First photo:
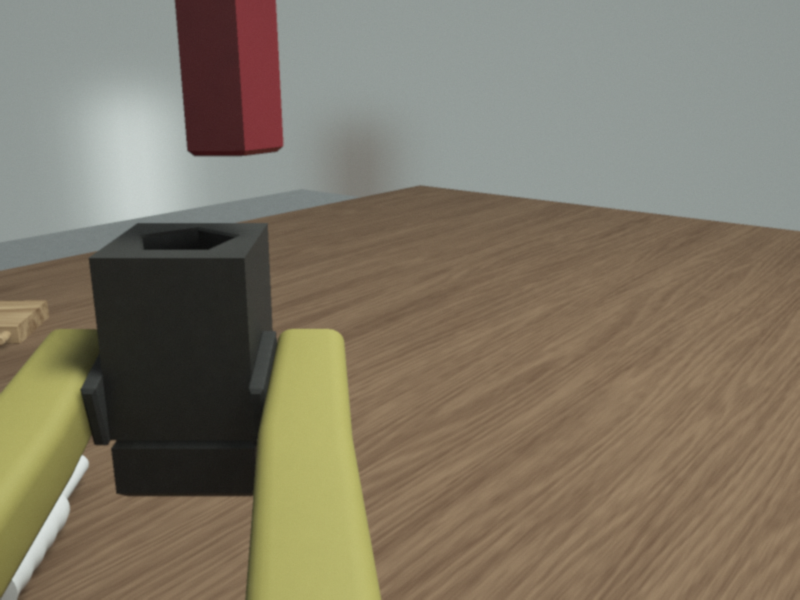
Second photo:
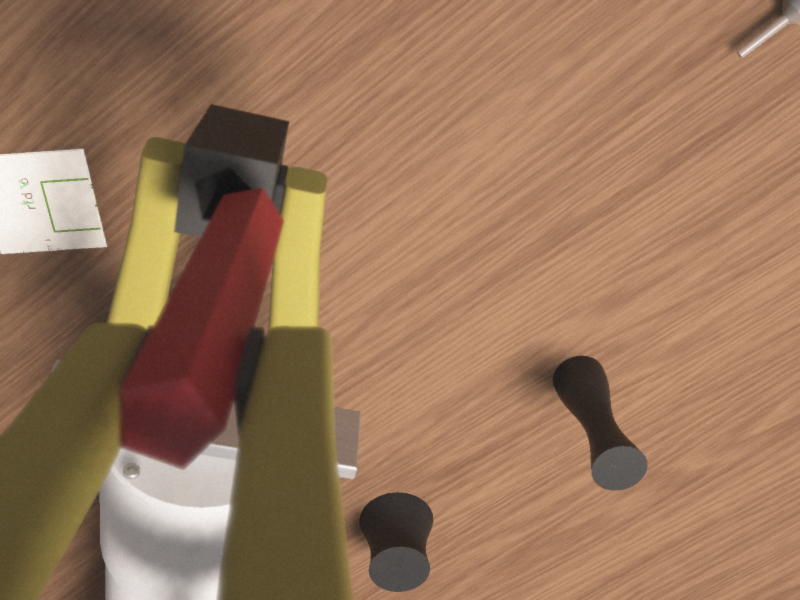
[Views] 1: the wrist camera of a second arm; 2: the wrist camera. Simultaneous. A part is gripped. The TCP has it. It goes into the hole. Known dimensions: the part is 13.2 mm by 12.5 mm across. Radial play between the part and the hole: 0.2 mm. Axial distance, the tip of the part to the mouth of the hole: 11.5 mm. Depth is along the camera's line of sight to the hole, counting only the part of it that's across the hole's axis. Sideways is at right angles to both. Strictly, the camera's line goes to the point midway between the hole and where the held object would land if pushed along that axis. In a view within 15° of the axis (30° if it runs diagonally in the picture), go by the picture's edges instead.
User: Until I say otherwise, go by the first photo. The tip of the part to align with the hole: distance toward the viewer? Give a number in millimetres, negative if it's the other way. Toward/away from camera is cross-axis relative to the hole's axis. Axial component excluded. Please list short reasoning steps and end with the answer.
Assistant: The first photo: tip at [233, 153], hole at [186, 238]
The second photo: tip at [250, 215], hole at [224, 198]
Let g be the gap along the axis, d the offset away from the first photo's camera, and s the offset to the right in the first photo
s ≈ 7.2 mm
In the first photo it looks 11.3 mm out along the axis: 0.97 g + 0.22 d - 0.01 s = 11.3
In the second photo it looks 1.1 mm out along the axis: 0.39 g - 0.83 d - 0.4 s = 1.1
Solving: g = 11.6 mm, d = 0.6 mm
Final answer: 0.6
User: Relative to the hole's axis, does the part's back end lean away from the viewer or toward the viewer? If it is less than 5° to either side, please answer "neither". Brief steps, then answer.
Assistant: If it were straight, the part would be seen about 83° from end-on
It's seen about 86° from end-on
Its back end leans 86 - 83 = 3° away from the viewer, so its tip points toward the viewer
Final answer: neither
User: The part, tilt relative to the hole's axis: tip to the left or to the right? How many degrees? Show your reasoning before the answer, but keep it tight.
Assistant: Tip at [233, 153]
10 mm back along its center line: [228, 77]
If it were straight, that would be at [228, 77]
The difference has a component of 0.6 px to the left
At about 7.6 px/mm, that's 0.6 / 7.6 = 0.1 mm
Its back end leans asin(0.1 / 10) = 1° that way, so its tip points to the right
Final answer: right, 1°
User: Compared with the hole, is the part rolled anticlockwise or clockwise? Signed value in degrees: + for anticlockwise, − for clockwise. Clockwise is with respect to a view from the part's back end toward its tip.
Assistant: -12
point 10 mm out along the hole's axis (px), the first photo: [180, 166]
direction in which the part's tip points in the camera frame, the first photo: [0.02, 0.97, 0.25]
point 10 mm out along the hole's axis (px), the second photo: [217, 216]
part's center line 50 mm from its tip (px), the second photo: [206, 326]
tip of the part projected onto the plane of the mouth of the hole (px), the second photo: [257, 195]
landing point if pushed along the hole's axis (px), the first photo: [238, 235]
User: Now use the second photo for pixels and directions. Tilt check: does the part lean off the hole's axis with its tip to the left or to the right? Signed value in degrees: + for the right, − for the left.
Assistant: 2
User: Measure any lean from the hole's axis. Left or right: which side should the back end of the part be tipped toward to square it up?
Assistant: Right
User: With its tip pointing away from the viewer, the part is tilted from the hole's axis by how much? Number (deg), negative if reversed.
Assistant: 3
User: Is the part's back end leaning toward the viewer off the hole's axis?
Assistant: yes
